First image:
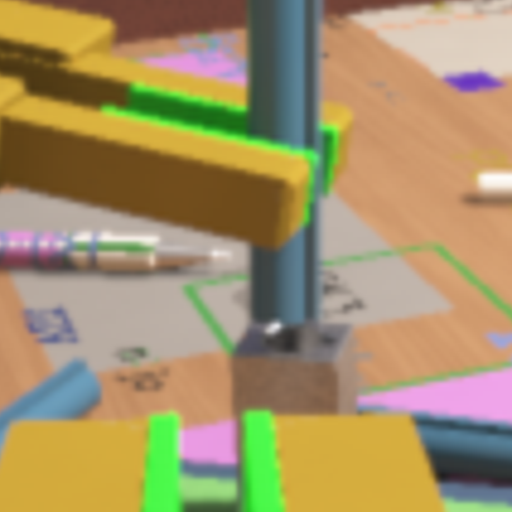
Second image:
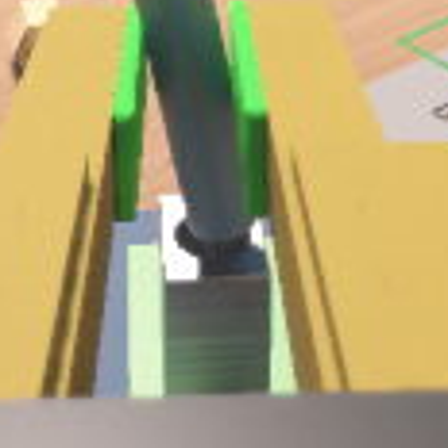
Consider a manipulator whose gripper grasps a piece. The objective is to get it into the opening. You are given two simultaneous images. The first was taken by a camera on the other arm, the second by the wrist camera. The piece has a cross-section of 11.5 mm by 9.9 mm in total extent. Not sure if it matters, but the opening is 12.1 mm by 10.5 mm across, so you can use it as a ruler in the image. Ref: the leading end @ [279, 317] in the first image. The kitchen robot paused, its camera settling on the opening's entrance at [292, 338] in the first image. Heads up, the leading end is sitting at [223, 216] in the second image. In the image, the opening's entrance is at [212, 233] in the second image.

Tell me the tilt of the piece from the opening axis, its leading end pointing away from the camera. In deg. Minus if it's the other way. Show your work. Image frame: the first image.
If it were straight, the piece would be seen about 65° from end-on
It's seen about 76° from end-on
Its rear end leans 76 - 65 = 11° further from the camera, so its leading end points nearer to the camera
Answer: -11
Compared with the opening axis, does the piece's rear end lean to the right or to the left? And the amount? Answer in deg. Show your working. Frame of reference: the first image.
Leading end at [279, 317]
50 mm back along its center line: [278, 7]
If it were straight, that would be at [264, 17]
The difference has a component of 14.2 px to the right
At about 6.46 px/mm, that's 14.2 / 6.46 = 2.2 mm
Its rear end leans asin(2.2 / 50) = 3° that way, so its leading end points to the left
Answer: Right, 3 degrees
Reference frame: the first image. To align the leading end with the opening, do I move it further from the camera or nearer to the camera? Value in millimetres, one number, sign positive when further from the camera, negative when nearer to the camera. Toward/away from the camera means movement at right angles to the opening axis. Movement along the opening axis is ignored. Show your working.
The first image: leading end at [279, 317], opening at [292, 338]
The second image: leading end at [223, 216], opening at [212, 233]
Let g be the gap along the axis, d the offset away from the first image's camera, and s the offset to the right in the first image
s ≈ -2.1 mm
In the first image it looks 3.4 mm out along the axis: 0.9 g + 0.43 d = 3.4
In the second image it looks 1.5 mm across the axis (right is positive): -0.94 d - 0.34 s = 1.5
Solving: g = 4.2 mm, d = -0.8 mm
Answer: 0.8
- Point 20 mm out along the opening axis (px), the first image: [287, 223]
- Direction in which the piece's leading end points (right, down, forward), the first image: [0.01, 0.99, 0.15]
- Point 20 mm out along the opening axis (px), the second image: [212, 109]
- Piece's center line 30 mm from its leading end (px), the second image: [180, 25]
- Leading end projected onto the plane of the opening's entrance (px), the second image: [223, 241]
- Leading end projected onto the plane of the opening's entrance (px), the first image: [280, 341]
